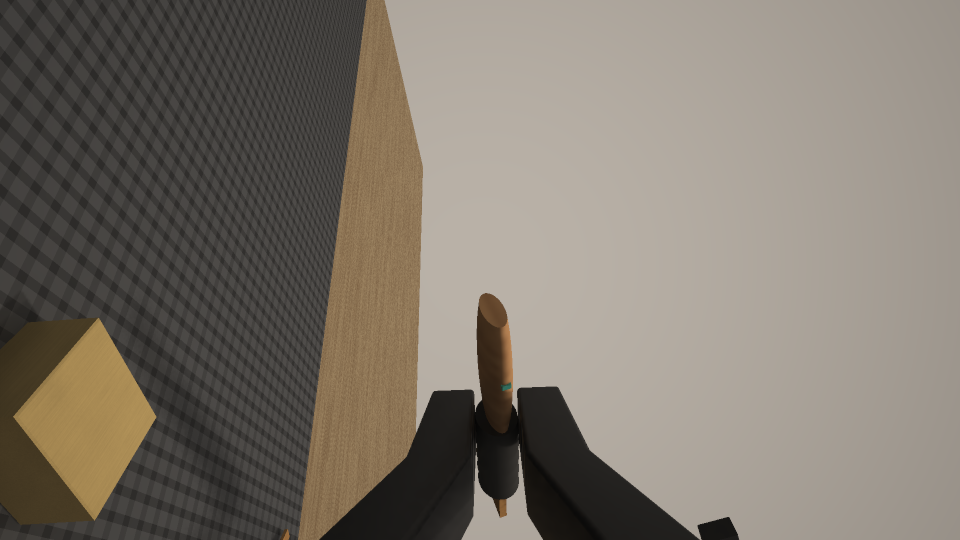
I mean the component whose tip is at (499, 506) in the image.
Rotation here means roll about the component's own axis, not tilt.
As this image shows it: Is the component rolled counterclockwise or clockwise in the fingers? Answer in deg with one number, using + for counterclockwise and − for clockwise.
18
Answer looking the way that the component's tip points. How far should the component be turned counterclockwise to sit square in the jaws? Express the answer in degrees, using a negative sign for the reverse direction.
-18
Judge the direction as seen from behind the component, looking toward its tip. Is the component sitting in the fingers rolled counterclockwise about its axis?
Yes
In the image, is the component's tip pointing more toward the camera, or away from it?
Away
